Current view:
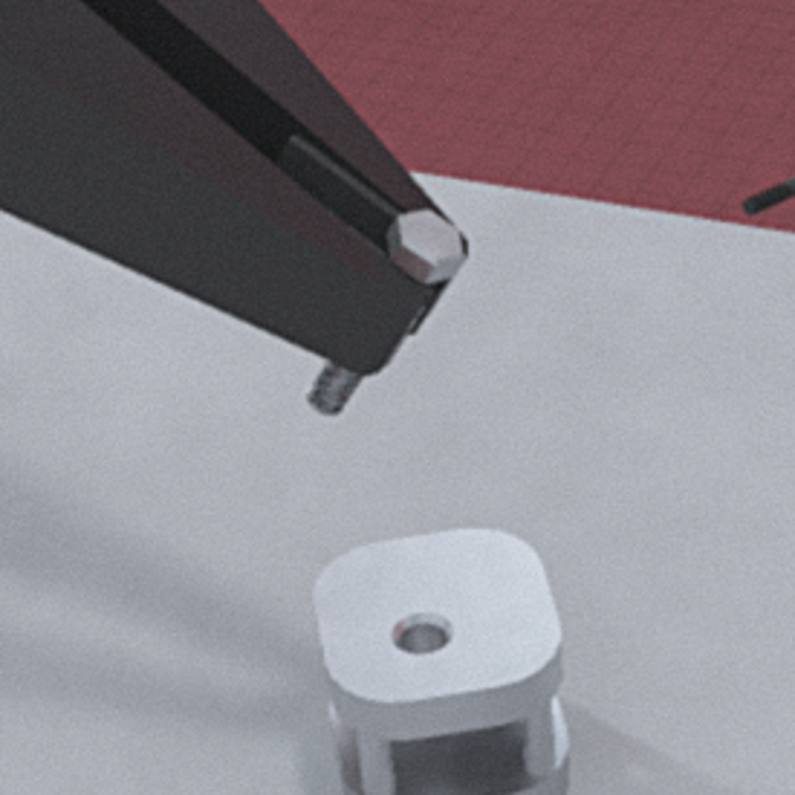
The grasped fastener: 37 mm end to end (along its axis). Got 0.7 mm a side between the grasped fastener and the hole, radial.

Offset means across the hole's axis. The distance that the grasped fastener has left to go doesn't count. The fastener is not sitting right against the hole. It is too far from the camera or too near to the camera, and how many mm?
Too far from the camera, by 6 mm.
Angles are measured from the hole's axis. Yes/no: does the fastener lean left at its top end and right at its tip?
no
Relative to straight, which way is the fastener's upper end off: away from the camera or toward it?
Its upper end is off toward the camera.
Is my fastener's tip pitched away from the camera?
Yes.
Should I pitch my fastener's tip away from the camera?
No.
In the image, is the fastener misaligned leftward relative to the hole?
Yes
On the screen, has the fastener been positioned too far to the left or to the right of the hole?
It has been positioned too far to the left.
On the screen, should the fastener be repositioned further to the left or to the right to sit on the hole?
It should be repositioned further to the right.
